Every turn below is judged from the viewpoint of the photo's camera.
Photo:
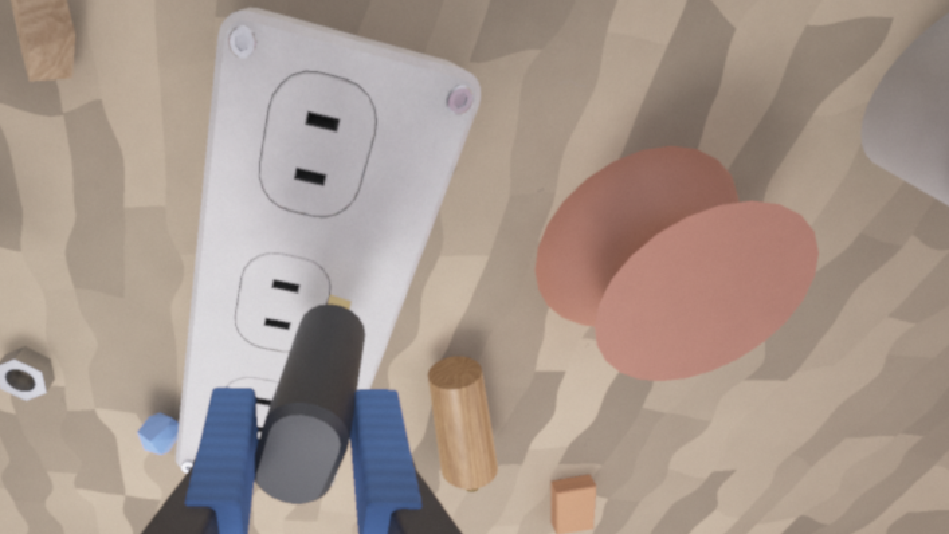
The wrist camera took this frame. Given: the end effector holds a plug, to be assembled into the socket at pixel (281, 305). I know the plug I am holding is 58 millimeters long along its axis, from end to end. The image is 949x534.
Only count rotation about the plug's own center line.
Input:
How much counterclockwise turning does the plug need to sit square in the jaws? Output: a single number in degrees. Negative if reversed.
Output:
+14
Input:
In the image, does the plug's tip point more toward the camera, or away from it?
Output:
Away
